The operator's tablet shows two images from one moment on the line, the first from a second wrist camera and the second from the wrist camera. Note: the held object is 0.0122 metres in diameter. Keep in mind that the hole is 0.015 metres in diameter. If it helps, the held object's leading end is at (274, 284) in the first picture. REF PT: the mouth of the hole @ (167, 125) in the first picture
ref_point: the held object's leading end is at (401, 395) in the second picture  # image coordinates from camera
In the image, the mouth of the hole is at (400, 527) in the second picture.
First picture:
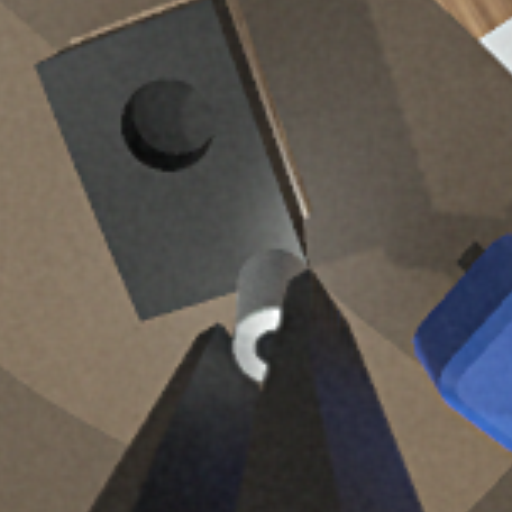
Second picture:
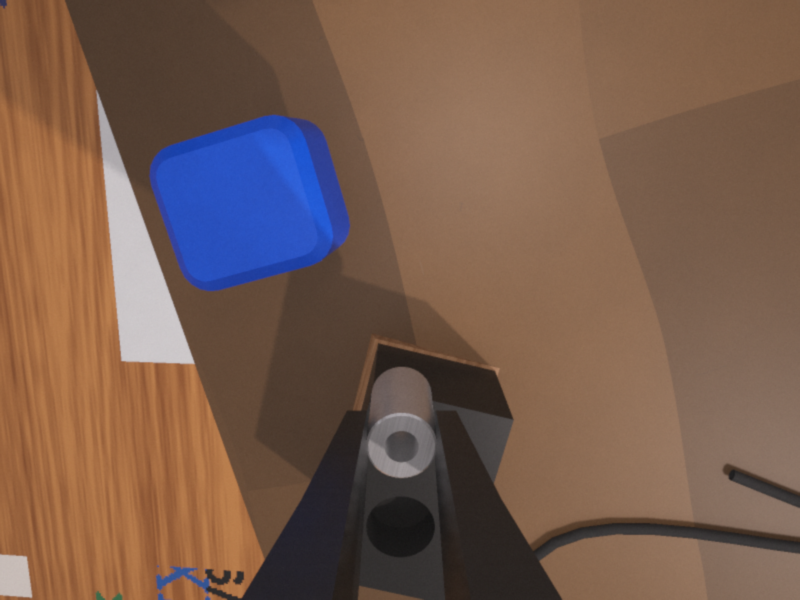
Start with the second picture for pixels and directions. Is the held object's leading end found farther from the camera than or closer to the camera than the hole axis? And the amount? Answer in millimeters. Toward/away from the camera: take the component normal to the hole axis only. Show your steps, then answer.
The second picture: tip at (401, 395), hole at (400, 527)
The first picture: tip at (274, 284), hole at (167, 125)
Let g be the gap along the axis, d the offset away from the second picture's camera, and s the offset to the right in the second picture
s ≈ 0.2 mm
In the second picture it looks -25.6 mm out along the axis: 0.54 g + 0.84 d = -25.6
In the first picture it looks 27.9 mm across the axis (right is positive): -0.9 d - 0.44 s = 27.9
Solving: g = 1.0 mm, d = -31.1 mm
Answer: 31.1 mm closer
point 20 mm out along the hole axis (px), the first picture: (150, 156)
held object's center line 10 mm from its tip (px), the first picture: (275, 308)
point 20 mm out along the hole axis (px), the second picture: (400, 586)
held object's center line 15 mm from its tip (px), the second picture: (401, 426)
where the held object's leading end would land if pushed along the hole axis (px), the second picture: (401, 392)
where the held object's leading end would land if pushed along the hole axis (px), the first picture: (274, 280)

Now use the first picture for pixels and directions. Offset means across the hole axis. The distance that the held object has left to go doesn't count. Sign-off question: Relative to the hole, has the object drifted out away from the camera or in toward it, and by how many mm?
Out away from the camera, 22.4 mm
